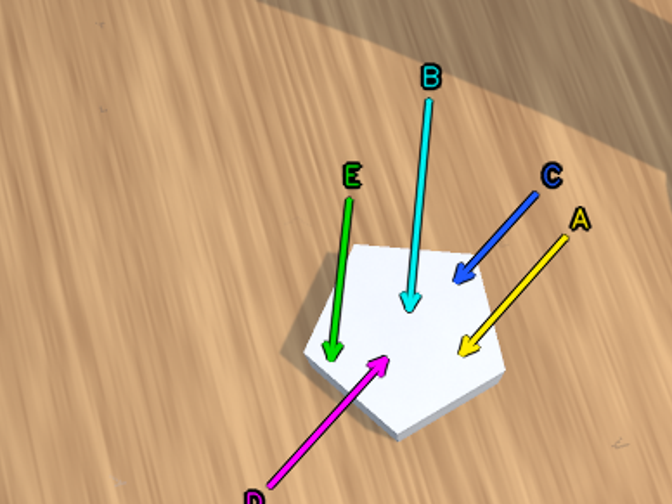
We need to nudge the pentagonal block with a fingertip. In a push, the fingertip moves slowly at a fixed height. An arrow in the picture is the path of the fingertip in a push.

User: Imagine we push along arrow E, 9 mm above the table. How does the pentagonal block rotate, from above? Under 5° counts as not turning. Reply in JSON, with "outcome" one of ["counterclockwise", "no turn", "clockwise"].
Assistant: {"outcome": "counterclockwise"}
